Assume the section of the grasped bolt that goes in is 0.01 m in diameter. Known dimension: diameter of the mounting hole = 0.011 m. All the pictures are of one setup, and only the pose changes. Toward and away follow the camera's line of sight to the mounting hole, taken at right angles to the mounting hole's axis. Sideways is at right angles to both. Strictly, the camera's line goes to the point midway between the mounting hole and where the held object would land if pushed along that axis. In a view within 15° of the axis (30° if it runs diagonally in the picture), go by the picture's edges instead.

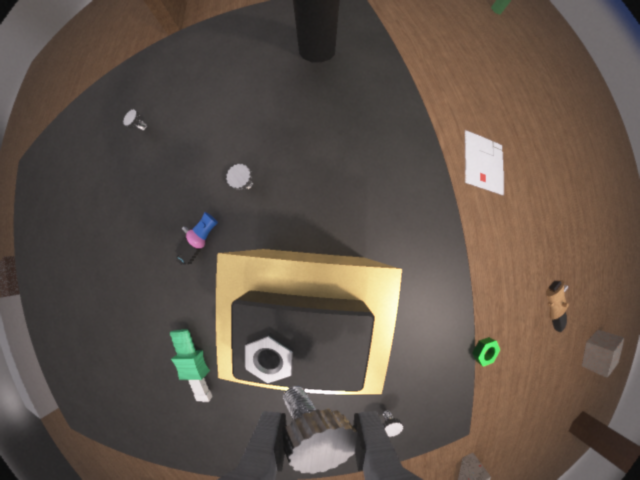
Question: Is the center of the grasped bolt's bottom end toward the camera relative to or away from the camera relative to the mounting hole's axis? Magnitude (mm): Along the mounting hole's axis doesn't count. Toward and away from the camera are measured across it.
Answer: Away, 4.8 mm
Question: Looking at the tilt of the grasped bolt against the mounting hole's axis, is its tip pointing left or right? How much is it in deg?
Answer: Left, 21 degrees

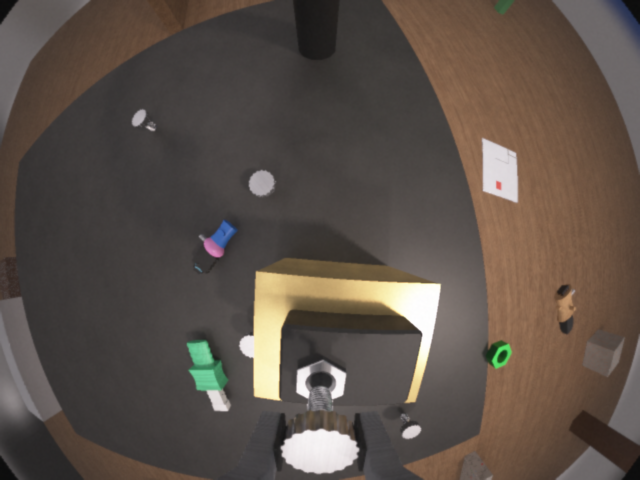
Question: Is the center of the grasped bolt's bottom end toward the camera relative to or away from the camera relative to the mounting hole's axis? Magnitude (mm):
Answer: Toward, 0.3 mm
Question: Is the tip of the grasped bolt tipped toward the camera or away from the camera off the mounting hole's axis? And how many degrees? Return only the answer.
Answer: 0 degrees
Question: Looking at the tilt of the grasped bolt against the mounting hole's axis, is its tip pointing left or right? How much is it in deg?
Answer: 0 degrees

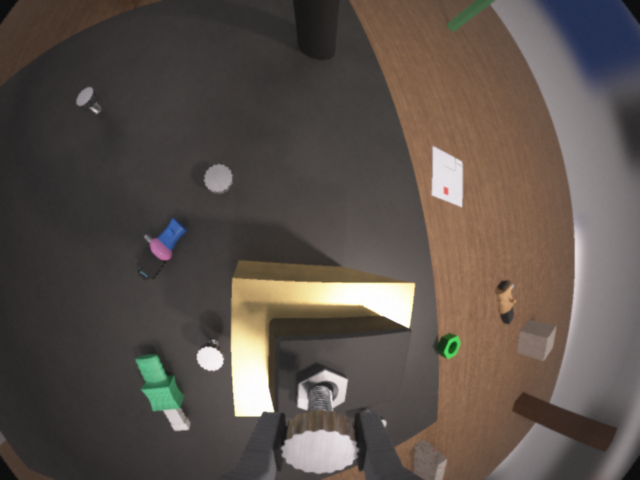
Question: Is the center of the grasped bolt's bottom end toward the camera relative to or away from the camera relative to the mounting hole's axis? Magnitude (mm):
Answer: Toward, 2.0 mm
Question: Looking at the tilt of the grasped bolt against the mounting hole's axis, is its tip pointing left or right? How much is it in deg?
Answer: Right, 16 degrees

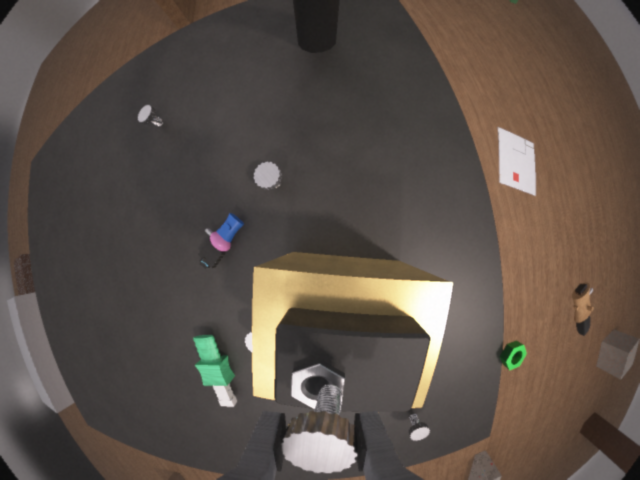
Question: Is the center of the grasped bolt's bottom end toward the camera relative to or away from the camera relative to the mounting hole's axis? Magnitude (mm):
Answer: Away, 0.5 mm
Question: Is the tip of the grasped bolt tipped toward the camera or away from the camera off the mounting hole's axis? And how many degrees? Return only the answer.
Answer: Toward, 2 degrees
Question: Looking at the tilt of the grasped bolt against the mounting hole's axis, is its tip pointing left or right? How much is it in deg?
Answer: Right, 5 degrees

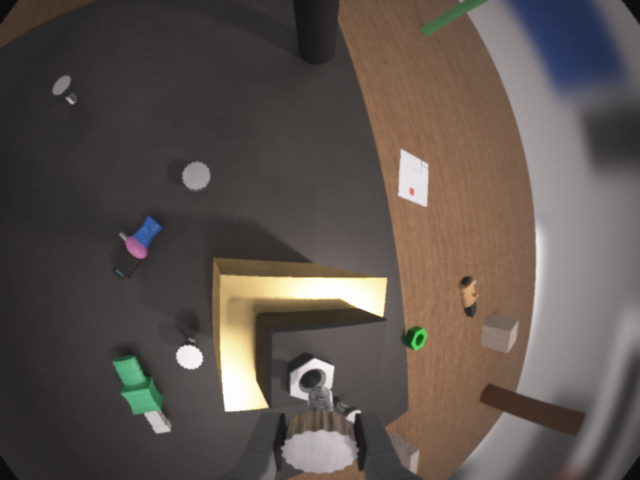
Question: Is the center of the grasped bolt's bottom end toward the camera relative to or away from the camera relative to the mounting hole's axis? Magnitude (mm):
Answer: Toward, 1.8 mm
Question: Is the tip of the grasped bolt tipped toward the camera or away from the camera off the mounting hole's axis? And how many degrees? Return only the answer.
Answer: Away, 15 degrees
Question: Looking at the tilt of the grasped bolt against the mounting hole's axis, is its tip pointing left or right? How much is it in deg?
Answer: Right, 23 degrees

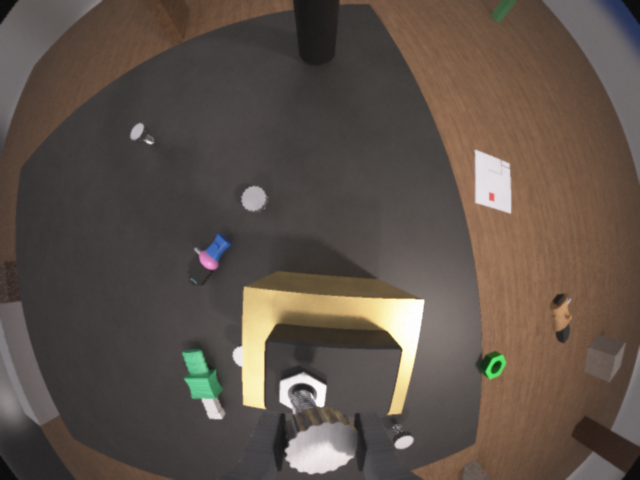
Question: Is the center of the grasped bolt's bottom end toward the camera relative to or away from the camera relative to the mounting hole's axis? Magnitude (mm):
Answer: Toward, 6.0 mm
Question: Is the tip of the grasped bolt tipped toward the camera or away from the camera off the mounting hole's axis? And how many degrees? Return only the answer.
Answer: Away, 6 degrees
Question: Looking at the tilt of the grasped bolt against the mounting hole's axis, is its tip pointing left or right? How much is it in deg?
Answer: Left, 15 degrees

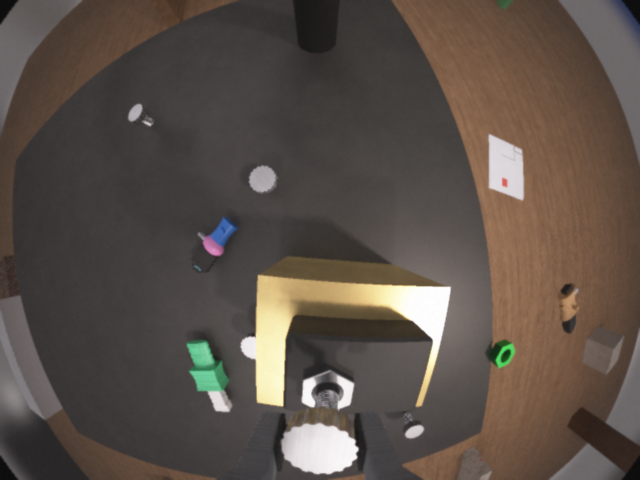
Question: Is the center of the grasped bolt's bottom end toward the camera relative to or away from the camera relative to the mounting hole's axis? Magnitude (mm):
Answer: Away, 0.1 mm
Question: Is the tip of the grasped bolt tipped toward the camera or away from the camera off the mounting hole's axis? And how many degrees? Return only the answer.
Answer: Away, 8 degrees
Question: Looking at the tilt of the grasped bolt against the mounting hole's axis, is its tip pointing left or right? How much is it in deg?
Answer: Right, 6 degrees

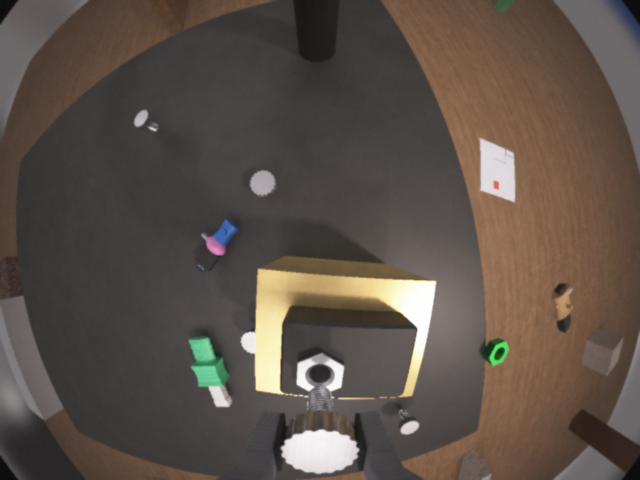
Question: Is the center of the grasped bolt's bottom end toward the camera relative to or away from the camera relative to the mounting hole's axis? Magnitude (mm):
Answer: 0.0 mm
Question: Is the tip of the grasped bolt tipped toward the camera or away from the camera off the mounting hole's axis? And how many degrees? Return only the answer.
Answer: 0 degrees
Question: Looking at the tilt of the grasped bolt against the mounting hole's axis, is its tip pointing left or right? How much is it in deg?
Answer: 0 degrees
